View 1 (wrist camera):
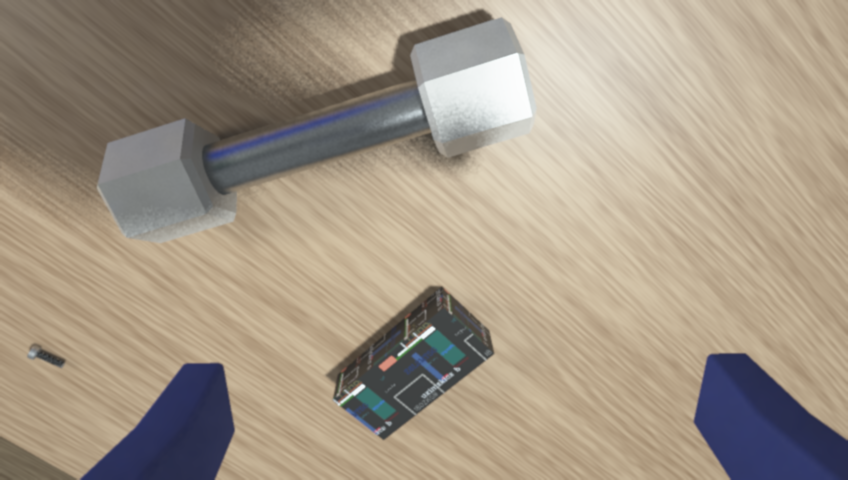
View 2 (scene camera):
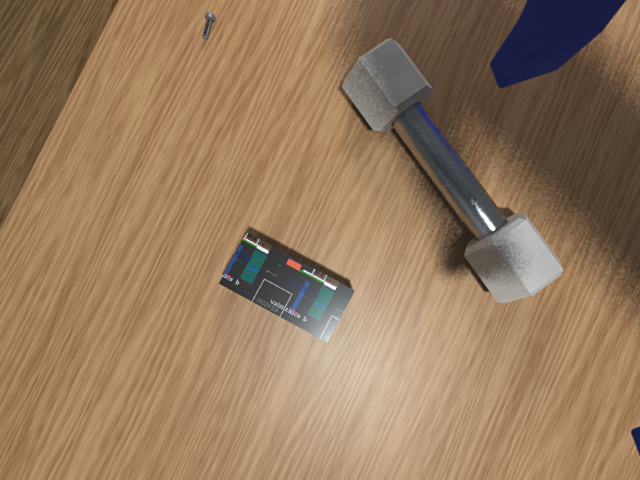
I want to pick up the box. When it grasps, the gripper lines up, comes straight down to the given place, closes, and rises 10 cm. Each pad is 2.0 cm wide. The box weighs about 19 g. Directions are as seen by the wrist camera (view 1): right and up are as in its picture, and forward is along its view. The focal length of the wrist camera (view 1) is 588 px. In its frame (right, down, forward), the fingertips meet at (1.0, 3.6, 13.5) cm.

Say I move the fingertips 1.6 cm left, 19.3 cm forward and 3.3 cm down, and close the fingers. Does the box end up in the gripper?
Yes

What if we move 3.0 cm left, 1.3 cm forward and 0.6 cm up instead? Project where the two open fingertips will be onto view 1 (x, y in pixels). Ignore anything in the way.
(127, 361) and (558, 353)

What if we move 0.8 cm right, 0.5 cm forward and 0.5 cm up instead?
(269, 370) and (720, 362)

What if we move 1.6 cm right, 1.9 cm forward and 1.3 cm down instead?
(314, 430) and (725, 422)

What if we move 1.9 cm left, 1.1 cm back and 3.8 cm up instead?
(121, 232) and (635, 223)
